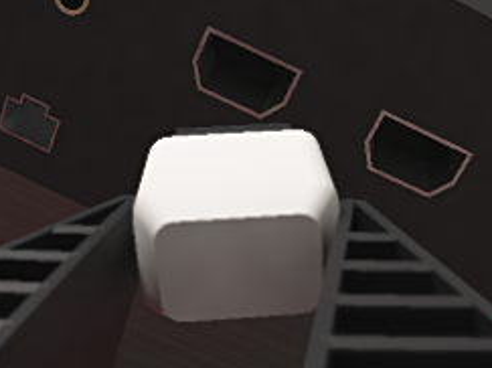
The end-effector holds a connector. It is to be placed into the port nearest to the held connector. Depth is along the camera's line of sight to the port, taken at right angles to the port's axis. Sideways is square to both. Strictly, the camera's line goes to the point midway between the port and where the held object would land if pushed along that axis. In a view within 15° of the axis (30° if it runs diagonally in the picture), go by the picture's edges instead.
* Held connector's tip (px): x=234, y=157
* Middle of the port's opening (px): x=242, y=76
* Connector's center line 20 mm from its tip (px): x=236, y=197
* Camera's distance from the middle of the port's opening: 17.5 cm
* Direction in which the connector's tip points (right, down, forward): [-0.24, -0.33, 0.91]
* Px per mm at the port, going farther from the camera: 4.6
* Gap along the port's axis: 33 mm
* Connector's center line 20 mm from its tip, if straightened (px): x=211, y=214
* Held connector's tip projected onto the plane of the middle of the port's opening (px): x=264, y=88
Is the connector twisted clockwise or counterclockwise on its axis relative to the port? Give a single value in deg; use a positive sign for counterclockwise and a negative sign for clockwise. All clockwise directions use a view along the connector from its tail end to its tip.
+26
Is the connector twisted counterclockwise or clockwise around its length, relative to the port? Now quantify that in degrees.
26° counterclockwise
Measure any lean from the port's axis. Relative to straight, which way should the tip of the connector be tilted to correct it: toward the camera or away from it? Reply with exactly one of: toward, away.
toward
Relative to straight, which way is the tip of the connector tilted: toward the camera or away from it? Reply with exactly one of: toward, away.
away
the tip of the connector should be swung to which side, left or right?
right
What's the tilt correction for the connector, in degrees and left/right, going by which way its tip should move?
7° right
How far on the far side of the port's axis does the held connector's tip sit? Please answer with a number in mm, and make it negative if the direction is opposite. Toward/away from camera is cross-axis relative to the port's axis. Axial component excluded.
0
